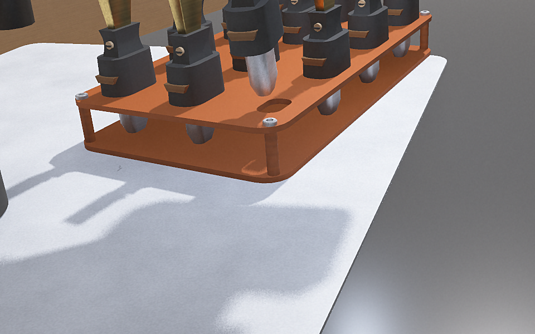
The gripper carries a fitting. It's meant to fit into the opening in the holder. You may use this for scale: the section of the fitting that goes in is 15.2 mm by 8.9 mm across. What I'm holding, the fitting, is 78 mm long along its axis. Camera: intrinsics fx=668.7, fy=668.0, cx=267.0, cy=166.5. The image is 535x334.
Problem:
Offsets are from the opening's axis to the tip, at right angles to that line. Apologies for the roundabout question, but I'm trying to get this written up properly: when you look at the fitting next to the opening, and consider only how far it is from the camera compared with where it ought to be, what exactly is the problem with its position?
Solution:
It's too close to the camera
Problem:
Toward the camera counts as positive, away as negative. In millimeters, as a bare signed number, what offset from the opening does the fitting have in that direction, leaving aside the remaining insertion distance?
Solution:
3.5
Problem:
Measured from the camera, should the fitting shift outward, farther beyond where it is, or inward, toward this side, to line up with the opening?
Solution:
Outward
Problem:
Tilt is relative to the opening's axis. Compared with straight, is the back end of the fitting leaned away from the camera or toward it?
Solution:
Toward the camera
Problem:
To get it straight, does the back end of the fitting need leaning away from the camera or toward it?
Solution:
Away from the camera
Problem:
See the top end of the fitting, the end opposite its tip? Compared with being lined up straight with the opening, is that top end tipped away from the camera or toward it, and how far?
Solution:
Toward the camera, 6 degrees.
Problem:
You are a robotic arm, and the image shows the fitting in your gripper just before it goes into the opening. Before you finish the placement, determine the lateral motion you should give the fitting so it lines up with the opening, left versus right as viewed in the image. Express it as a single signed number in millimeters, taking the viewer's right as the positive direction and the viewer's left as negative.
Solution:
+2.9 mm
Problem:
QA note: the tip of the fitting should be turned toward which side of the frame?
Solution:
Left
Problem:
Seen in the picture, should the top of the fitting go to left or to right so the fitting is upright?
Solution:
right
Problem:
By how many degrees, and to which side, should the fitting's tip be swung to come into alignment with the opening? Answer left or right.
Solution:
5 degrees, left
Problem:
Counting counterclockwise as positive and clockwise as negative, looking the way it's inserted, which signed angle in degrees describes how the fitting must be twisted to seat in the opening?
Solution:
-11°
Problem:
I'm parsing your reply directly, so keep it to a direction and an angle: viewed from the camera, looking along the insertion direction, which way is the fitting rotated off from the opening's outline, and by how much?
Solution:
counterclockwise 11°
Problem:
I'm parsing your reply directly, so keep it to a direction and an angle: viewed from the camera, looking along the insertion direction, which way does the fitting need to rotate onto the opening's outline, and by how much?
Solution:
clockwise 11°
